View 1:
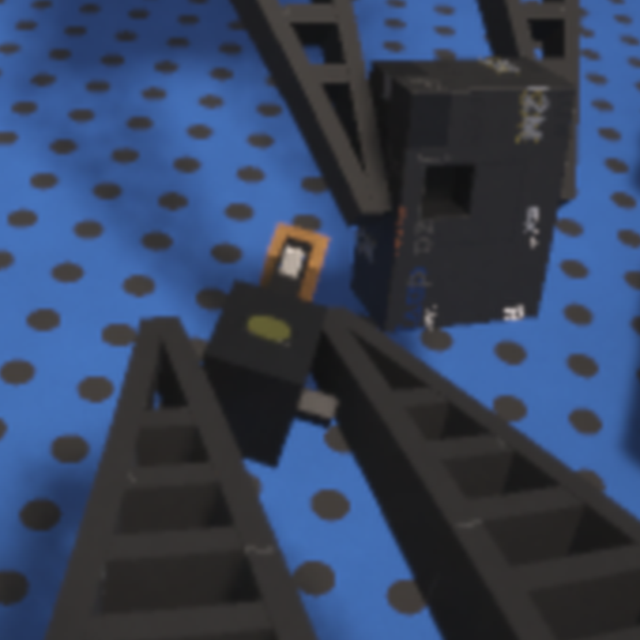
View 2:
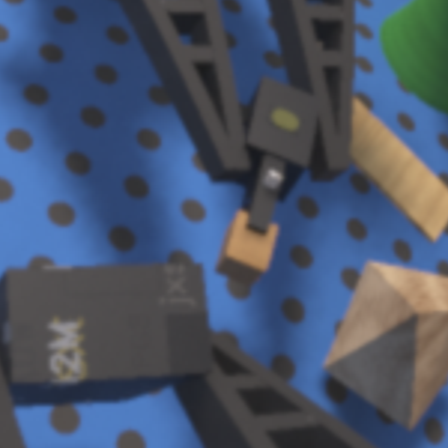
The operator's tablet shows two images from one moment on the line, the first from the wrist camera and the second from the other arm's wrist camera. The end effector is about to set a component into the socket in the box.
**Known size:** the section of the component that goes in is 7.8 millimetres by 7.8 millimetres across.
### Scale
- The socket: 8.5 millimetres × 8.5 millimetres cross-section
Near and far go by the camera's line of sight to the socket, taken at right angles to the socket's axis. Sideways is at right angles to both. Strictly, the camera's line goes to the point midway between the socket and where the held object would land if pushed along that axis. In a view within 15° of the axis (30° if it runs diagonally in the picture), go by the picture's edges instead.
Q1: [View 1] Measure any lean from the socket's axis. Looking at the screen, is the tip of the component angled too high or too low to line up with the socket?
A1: Too high

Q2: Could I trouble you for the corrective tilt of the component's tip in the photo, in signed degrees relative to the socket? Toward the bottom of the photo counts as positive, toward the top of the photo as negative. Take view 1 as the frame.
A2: +23.8°

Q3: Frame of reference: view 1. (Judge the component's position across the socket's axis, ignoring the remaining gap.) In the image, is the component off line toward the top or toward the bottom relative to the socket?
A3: Toward the bottom

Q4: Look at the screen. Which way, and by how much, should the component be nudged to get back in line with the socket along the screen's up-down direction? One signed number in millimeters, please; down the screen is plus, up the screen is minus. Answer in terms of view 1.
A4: -22.9 mm

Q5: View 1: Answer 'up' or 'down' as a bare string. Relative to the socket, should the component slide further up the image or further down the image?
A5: up

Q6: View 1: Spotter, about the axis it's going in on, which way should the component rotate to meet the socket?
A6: Counterclockwise

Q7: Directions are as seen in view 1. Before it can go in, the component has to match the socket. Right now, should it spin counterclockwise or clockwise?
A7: counterclockwise

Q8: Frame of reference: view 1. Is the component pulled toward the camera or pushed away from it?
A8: pulled

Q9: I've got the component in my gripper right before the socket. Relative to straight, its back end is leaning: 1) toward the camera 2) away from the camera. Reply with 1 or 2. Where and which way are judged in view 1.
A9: 1

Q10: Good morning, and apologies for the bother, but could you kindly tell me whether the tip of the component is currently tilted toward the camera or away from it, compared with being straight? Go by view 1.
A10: Away
